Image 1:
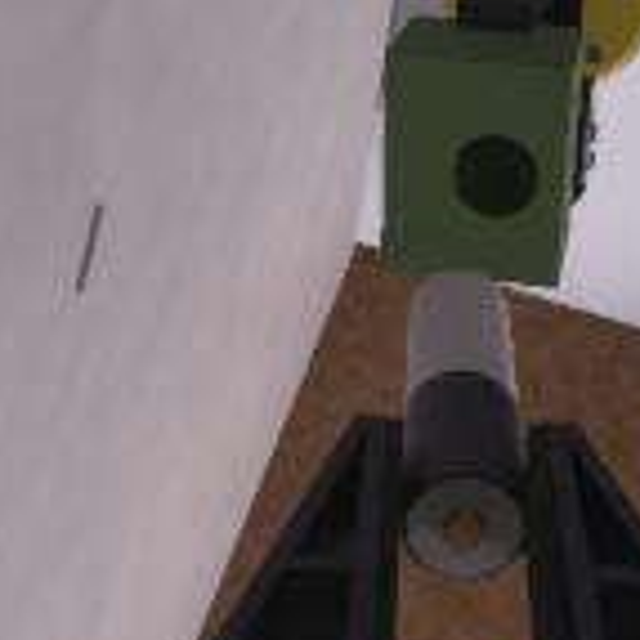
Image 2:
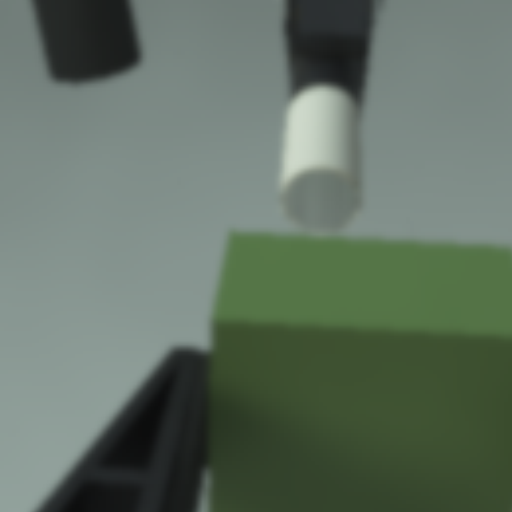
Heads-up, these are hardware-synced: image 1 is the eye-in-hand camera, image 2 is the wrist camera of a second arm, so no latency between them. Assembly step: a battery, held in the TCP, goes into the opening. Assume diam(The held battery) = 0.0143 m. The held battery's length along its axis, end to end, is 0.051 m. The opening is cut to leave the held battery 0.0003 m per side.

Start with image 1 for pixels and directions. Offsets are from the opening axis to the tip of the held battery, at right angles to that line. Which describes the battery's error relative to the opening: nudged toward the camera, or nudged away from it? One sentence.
It's nudged away from the camera.
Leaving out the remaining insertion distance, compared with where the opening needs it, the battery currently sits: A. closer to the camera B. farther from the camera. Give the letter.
B
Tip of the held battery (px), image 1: [458, 313]
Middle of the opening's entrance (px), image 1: [495, 176]
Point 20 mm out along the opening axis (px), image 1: [478, 223]
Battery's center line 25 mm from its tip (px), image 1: [461, 405]
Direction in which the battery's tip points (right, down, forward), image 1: [0.03, -0.35, 0.94]
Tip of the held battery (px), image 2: [321, 201]
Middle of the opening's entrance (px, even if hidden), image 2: [364, 311]
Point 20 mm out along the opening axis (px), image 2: [362, 247]
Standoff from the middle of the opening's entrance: 37 mm
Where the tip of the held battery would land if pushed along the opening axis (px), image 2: [316, 309]
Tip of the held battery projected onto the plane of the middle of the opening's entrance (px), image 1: [492, 214]
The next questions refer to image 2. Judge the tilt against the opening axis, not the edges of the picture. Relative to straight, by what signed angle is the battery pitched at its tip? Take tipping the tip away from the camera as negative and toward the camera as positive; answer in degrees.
-10°
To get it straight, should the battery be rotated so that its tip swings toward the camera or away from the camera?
Toward the camera
